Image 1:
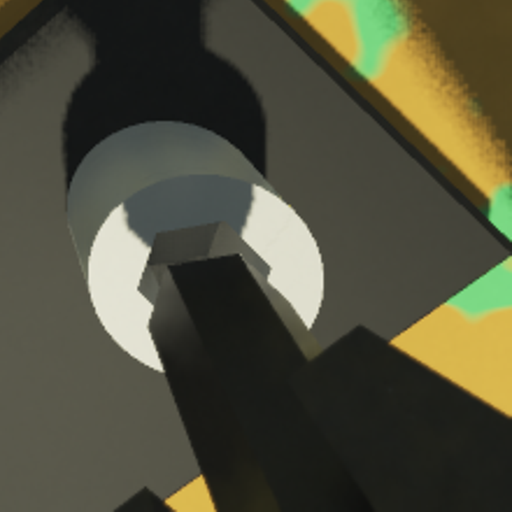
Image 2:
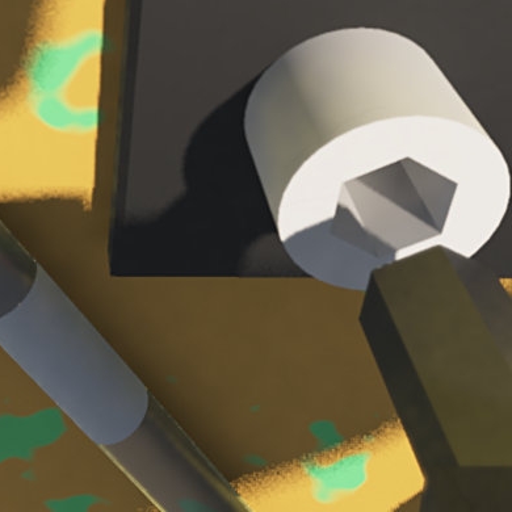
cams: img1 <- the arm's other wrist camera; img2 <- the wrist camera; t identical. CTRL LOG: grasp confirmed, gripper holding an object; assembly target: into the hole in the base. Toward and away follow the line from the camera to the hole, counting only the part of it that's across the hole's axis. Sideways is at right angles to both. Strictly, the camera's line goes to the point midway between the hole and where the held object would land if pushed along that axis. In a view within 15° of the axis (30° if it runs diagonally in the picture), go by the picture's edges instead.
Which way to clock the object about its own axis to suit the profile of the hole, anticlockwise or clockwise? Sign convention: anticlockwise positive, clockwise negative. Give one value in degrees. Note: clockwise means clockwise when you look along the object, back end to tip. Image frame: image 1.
-1.1

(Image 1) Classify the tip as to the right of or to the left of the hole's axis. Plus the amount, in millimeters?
Left, 0.4 mm

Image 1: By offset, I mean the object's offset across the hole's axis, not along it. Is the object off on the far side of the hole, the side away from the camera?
No

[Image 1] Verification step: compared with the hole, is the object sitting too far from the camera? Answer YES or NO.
NO

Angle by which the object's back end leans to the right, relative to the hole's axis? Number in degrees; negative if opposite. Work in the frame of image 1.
-1.0

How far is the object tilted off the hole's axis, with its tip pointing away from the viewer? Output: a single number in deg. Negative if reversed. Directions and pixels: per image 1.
0.9
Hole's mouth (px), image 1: (203, 278)
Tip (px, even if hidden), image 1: (215, 310)
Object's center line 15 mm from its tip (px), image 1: (289, 452)
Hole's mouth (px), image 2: (392, 209)
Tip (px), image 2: (421, 288)
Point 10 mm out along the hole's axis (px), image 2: (446, 311)
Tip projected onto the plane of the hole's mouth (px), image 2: (388, 223)
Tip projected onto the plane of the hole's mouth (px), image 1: (190, 265)

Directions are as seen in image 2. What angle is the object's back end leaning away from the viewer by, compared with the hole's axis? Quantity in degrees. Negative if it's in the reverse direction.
1.3

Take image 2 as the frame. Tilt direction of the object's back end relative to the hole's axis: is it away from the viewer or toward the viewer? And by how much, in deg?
Away, 1.3 deg
